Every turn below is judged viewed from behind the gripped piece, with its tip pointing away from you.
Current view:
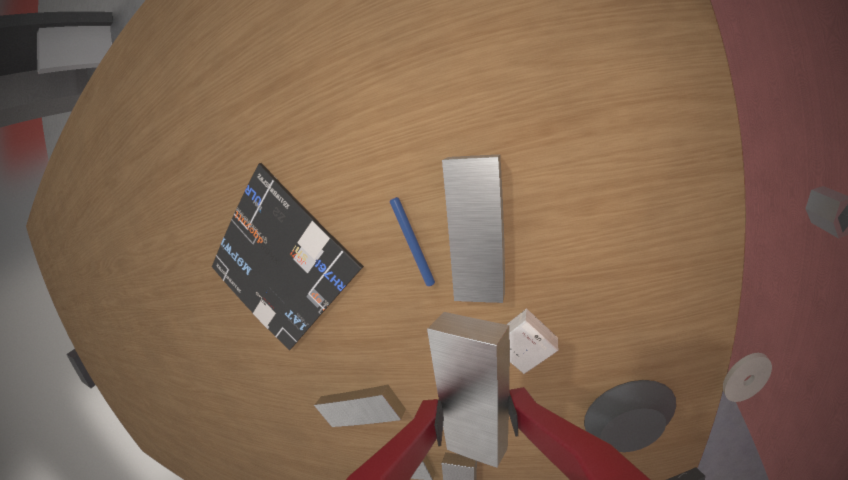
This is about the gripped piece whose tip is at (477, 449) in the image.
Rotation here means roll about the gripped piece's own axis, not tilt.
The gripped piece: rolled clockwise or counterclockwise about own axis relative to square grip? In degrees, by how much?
Clockwise, 31 degrees
